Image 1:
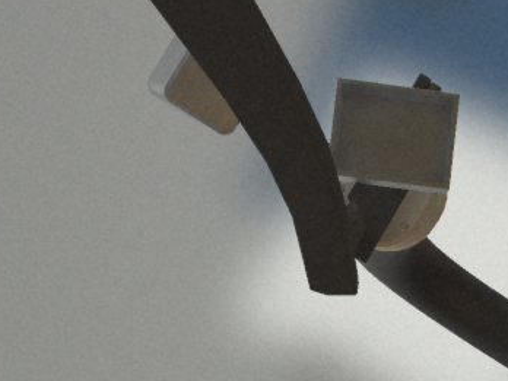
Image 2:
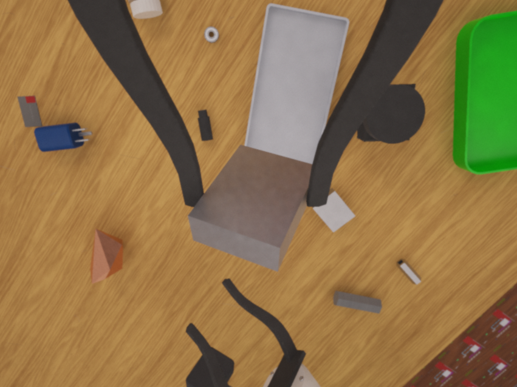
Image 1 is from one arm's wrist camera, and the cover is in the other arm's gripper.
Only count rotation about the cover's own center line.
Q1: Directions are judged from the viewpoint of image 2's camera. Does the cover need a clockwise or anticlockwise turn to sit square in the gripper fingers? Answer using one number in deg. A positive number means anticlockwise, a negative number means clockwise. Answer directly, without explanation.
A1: +23.7
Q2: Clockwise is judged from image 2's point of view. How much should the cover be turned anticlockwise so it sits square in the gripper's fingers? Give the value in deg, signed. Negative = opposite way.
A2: +23.7
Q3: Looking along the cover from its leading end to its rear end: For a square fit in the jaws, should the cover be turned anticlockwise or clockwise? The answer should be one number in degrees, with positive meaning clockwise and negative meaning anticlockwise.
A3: +23.7
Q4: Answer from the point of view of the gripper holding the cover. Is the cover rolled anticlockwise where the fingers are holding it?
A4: no
